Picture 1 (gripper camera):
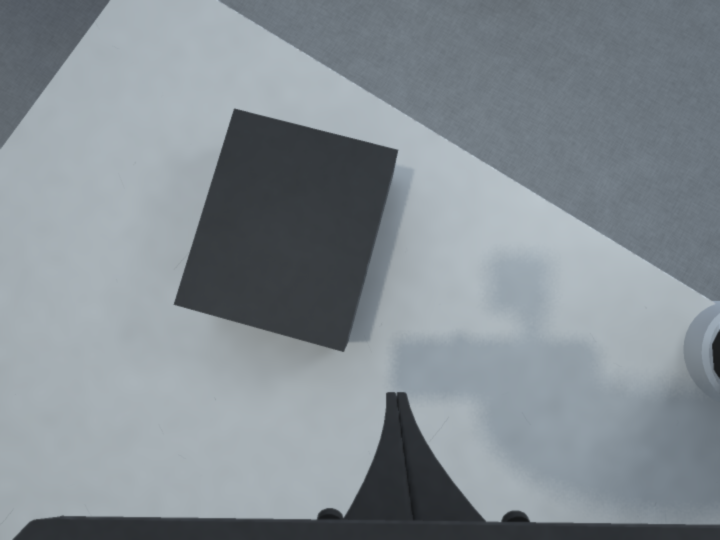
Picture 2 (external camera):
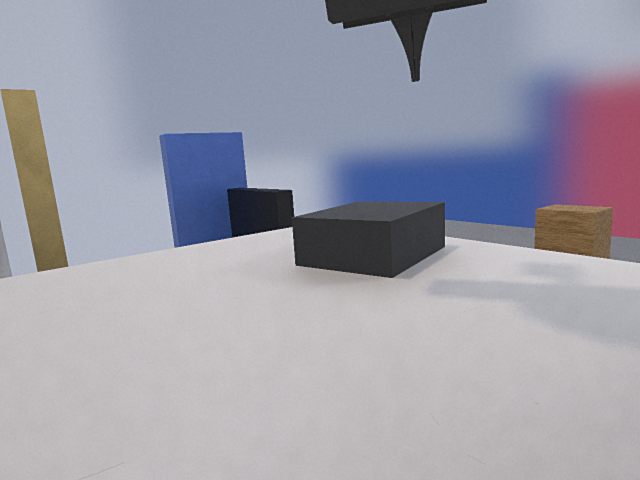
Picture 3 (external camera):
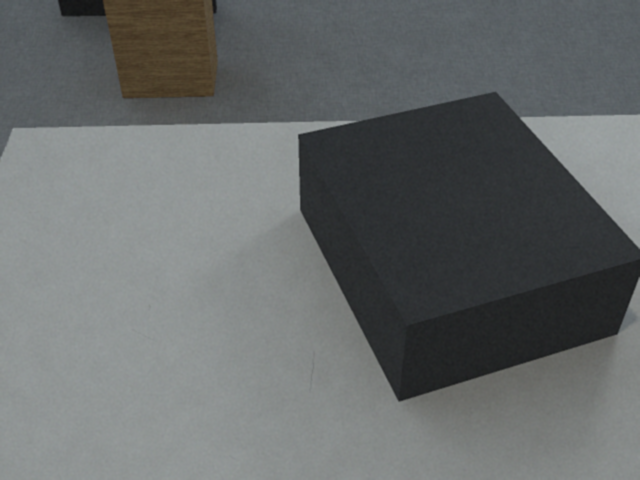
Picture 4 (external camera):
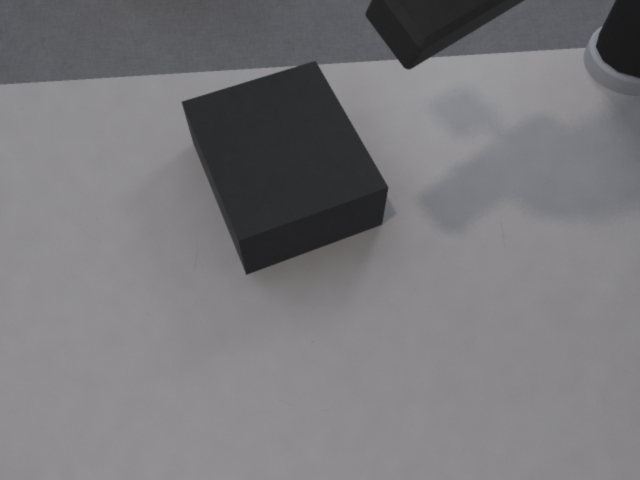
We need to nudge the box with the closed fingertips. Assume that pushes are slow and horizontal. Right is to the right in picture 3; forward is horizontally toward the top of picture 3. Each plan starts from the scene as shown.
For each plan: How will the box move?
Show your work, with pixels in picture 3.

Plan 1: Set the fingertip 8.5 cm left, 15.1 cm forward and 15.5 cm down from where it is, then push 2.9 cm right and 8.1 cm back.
Center of mass: [452, 230]
Path: [467, 101] to [533, 179]
Looking along the push, its line passes 6.2 cm left of the center of mass.
Pushing on the left turns it clockwise.
Answer: It slides, and turns clockwise by about 25° (seen from above).

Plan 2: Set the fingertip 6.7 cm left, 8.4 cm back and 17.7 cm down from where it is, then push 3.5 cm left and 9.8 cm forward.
Center of mass: [452, 230]
Path: [561, 423] to [462, 275]
Looking along the push, its line passes 0.1 cm left of the center of mass.
That leaves almost no lever to turn it.
Answer: It slides along with almost no turn.

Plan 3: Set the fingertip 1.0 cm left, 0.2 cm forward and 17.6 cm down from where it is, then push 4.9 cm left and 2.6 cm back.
Center of mass: [452, 230]
Path: [632, 289] to [553, 325]
Looking along the push, its line passes 7.3 cm left of the center of mass.
Pushing on the left turns it clockwise.
Answer: It slides, and turns clockwise by about 20° (seen from above).

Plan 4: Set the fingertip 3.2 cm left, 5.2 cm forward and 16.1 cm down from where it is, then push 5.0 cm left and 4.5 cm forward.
Center of mass: [452, 230]
Path: [579, 209] to [481, 160]
Looking along the push, its line passes 6.5 cm right of the center of mass.
Pushing on the right turns it counterclockwise.
Answer: It slides, and turns counterclockwise by about 15° (seen from above).

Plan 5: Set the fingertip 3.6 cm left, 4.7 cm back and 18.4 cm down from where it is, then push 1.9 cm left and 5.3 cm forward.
Center of mass: [452, 230]
Path: [603, 369] to [546, 292]
Looking along the push, its line passes 4.1 cm right of the center of mass.
Pushing on the right turns it counterclockwise.
Answer: It slides, and turns counterclockwise by about 10° (seen from above).

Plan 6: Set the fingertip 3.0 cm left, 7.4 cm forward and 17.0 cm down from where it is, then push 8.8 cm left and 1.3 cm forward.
Center of mass: [452, 230]
Path: [570, 196] to [423, 183]
Looking along the push, its line passes 5.1 cm right of the center of mass.
Pushing on the right turns it counterclockwise.
Answer: It slides, and turns counterclockwise by about 30° (seen from above).
